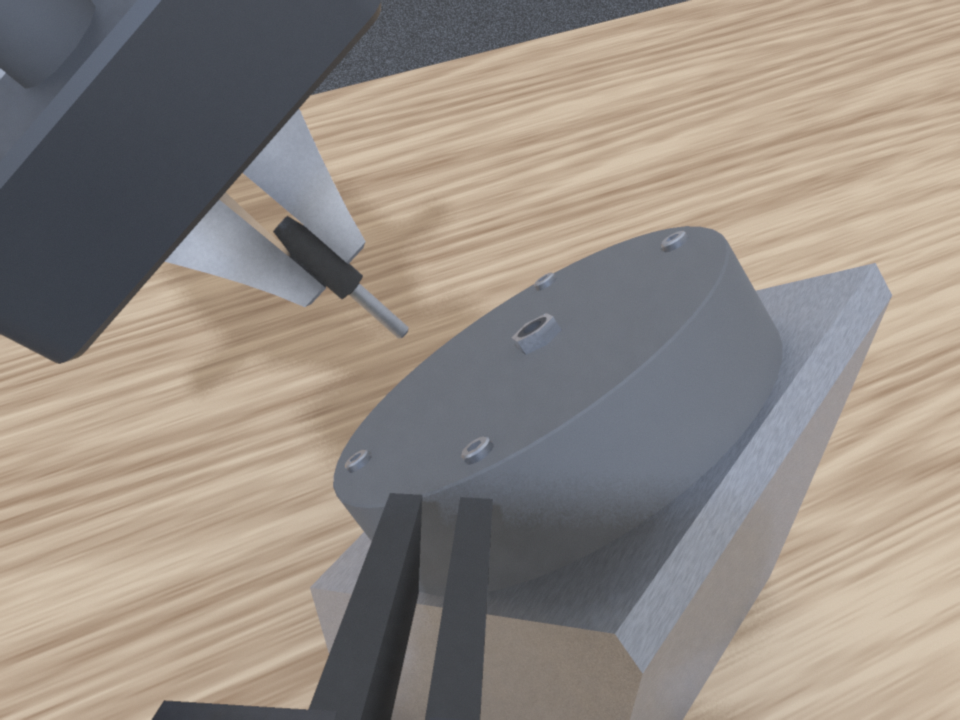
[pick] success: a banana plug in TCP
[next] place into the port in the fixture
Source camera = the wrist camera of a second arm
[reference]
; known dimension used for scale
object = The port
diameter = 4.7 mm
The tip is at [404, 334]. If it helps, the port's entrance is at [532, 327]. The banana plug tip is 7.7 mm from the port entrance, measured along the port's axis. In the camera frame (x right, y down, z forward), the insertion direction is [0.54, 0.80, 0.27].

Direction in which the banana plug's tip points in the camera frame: [0.70, 0.64, 0.31]

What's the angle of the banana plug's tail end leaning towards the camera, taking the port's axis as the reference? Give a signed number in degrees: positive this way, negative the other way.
3.3
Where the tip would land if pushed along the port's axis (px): [421, 358]

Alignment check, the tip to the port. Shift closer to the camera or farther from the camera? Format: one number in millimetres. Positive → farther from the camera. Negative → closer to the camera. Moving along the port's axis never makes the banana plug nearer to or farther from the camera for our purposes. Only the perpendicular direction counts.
-35
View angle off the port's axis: 74.5°

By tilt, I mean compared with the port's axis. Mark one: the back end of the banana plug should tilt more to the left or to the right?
right

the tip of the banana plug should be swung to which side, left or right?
left
